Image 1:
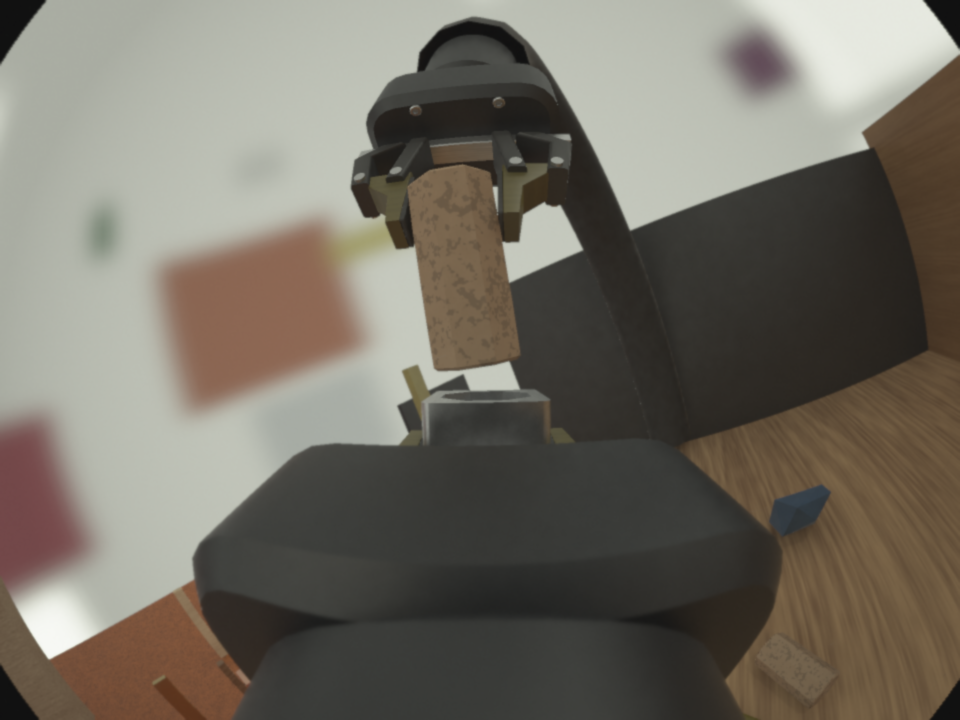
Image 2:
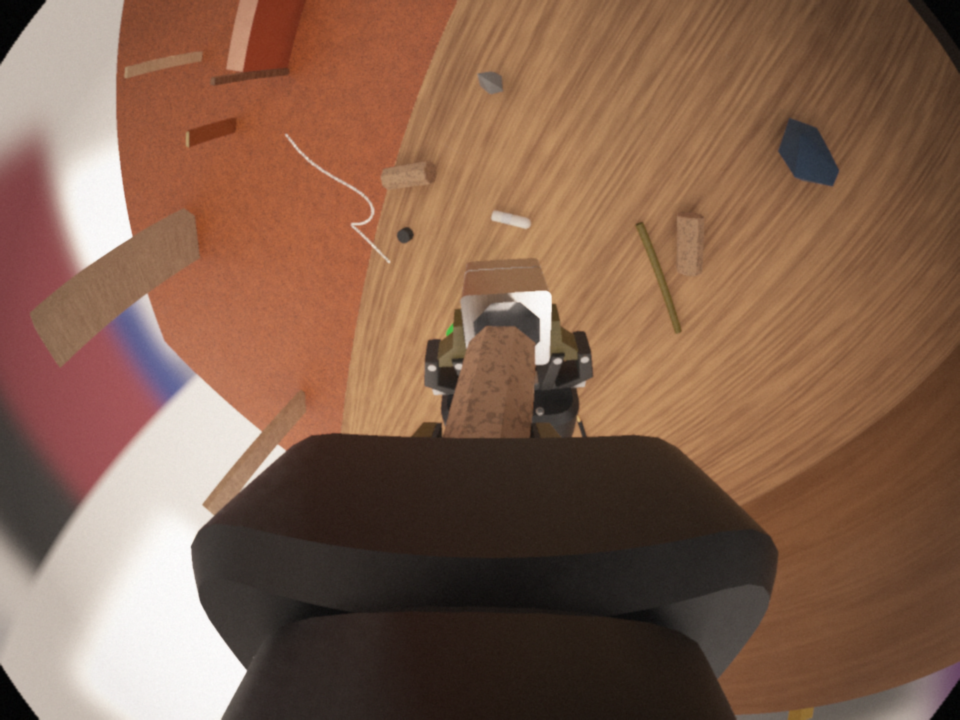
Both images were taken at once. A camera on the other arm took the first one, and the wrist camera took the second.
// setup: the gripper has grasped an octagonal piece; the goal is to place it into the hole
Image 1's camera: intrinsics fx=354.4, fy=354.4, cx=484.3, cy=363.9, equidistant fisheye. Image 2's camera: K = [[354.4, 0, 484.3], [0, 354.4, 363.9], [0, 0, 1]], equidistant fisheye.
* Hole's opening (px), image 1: (486, 395)
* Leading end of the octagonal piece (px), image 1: (477, 363)
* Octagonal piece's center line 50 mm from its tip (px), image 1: (455, 222)
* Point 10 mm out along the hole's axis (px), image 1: (485, 366)
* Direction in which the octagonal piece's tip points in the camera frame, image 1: [0.15, 0.98, 0.10]
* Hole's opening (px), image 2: (507, 332)
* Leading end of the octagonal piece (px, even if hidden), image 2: (502, 351)
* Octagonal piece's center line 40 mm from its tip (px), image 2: (491, 423)
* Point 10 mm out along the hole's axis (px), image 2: (508, 344)
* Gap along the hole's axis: 11 mm
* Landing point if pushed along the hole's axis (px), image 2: (502, 337)
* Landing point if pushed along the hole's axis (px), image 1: (478, 396)

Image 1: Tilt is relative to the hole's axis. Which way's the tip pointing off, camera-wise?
Away from the camera.

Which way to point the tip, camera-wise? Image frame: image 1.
Toward the camera.

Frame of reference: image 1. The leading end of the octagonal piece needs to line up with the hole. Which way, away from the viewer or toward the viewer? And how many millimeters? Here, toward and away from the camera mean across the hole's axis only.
Away, 3 mm

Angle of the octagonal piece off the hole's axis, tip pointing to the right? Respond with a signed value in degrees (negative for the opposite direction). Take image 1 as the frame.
8

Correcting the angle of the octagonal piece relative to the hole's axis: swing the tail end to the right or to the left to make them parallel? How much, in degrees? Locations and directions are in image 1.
Right, 8°

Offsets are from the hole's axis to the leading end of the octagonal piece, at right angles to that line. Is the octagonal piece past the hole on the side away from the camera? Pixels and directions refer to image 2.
Yes

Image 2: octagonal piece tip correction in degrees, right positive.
-8

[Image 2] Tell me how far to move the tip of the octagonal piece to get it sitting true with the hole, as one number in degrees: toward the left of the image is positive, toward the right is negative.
8°
